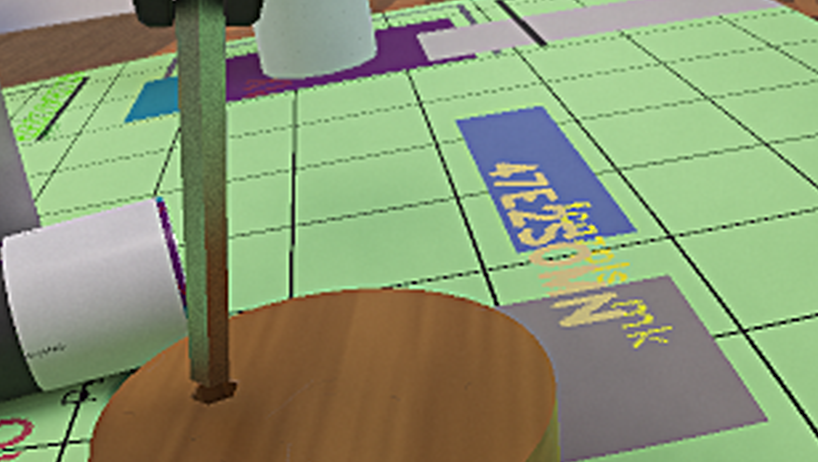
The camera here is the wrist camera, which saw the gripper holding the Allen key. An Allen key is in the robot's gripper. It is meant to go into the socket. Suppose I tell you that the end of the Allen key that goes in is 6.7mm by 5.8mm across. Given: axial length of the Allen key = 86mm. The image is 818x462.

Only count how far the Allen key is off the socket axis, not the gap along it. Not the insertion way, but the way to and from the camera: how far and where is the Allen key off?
3.2 mm too close to the camera
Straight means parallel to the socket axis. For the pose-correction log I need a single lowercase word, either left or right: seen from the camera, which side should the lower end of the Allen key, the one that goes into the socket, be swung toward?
right
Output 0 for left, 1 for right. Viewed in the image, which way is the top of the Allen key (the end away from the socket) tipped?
1
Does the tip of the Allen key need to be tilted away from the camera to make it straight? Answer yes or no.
no
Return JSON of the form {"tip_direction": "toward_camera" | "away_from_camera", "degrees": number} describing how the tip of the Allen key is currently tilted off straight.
{"tip_direction": "away_from_camera", "degrees": 13}
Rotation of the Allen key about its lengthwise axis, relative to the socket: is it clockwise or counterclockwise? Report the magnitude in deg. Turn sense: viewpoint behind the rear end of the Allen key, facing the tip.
Unclear from this view: somewhere between 1 degree clockwise and 27 degrees counterclockwise. I'd look again from closer, or from another side.
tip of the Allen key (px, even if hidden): [210, 374]
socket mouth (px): [215, 389]
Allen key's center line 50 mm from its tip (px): [201, 65]
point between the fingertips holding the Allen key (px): [199, 21]
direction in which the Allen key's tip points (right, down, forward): [0.00, 0.83, 0.56]
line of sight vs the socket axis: 59 degrees
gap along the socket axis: 0.0047 m
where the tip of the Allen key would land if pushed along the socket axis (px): [217, 400]
